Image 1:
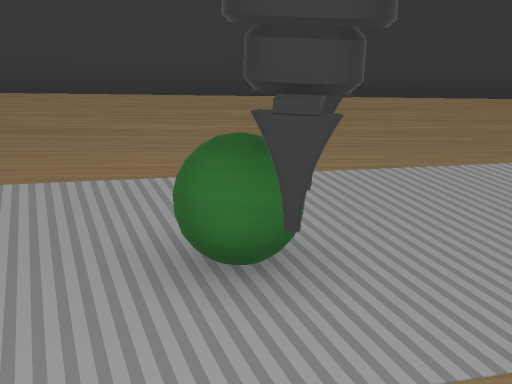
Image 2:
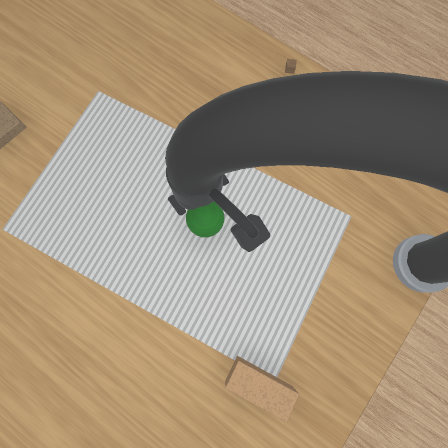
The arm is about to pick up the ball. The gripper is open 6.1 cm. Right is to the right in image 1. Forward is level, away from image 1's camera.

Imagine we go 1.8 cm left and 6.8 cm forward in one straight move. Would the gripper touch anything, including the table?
Yes
